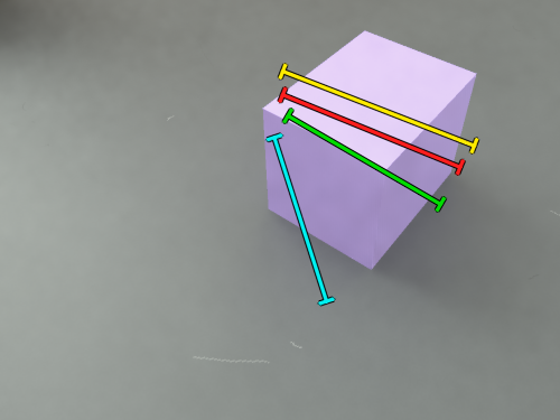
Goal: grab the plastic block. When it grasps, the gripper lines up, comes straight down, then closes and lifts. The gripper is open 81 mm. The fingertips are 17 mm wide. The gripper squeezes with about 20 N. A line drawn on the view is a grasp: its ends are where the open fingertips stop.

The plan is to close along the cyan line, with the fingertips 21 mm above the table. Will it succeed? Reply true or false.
false
